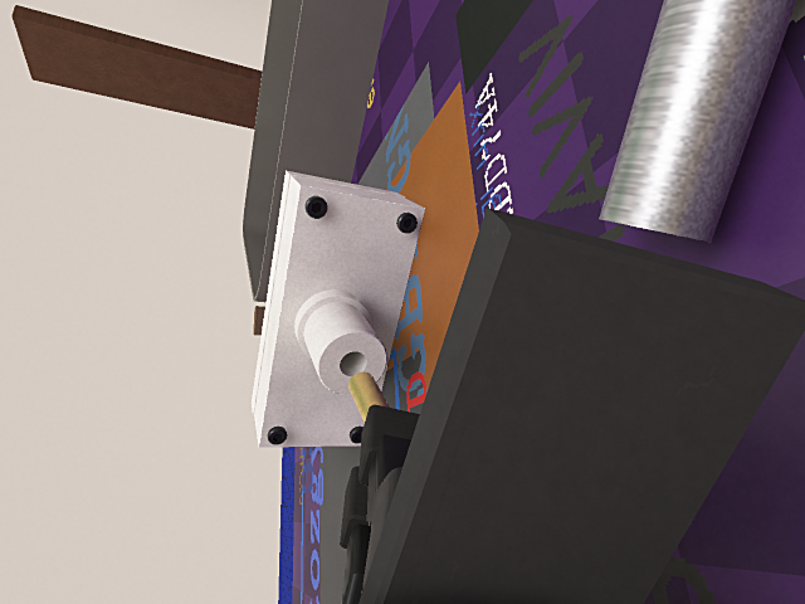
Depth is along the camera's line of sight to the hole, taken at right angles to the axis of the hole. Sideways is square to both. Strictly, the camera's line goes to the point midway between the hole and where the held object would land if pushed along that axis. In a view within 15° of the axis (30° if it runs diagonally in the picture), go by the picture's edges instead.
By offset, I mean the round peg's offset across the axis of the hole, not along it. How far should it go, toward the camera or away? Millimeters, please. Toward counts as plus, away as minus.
-1.5 mm
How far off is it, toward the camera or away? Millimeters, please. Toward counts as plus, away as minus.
+1.5 mm
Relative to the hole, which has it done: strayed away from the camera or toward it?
toward
